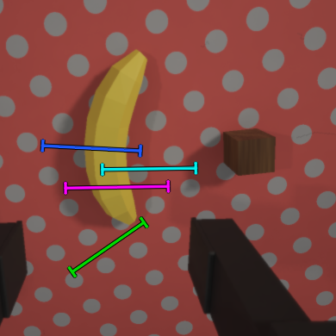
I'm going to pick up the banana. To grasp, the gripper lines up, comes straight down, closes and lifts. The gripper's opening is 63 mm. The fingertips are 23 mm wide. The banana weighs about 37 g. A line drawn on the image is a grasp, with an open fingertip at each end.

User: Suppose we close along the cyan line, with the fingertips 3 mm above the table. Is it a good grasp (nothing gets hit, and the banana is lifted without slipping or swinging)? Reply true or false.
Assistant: false
